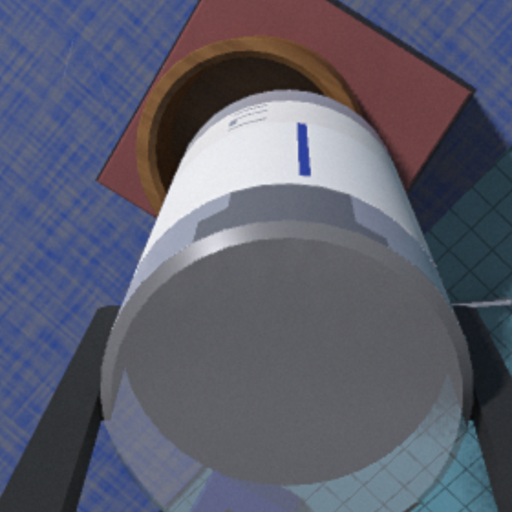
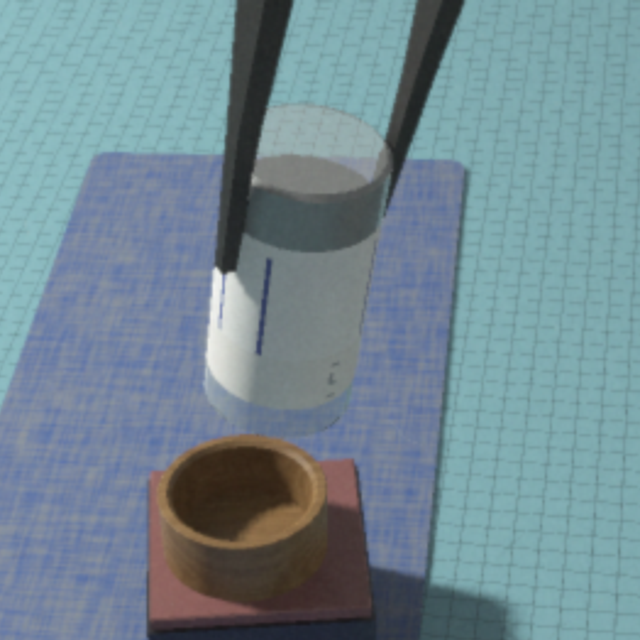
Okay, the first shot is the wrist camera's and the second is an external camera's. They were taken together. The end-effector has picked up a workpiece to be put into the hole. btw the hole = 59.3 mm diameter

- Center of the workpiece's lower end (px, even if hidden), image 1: (287, 198)
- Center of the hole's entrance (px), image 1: (248, 154)
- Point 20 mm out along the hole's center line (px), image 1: (239, 164)
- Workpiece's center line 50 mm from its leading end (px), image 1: (287, 267)
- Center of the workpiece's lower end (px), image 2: (277, 391)
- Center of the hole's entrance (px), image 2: (241, 489)
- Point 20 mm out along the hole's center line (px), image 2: (239, 451)
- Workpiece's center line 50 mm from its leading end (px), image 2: (291, 287)
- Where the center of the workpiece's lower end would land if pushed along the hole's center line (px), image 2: (280, 479)
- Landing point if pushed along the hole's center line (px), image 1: (300, 171)
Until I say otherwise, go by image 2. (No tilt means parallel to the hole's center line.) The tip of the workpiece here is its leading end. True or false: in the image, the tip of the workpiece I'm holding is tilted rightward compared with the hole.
False
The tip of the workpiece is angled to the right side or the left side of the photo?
It is angled to the left side.
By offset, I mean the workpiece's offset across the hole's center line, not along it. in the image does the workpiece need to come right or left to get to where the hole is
left
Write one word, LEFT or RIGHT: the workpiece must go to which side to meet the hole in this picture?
LEFT
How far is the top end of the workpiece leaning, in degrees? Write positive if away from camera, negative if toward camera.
-3°
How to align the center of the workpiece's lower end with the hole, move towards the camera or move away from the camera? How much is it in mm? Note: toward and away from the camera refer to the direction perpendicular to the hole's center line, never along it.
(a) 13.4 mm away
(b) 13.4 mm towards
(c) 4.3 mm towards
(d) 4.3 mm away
c
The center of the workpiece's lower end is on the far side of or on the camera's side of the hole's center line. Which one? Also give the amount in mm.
Far side, 4.3 mm
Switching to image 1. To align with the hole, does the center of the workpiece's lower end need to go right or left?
Left
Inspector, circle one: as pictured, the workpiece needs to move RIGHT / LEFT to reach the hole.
Left
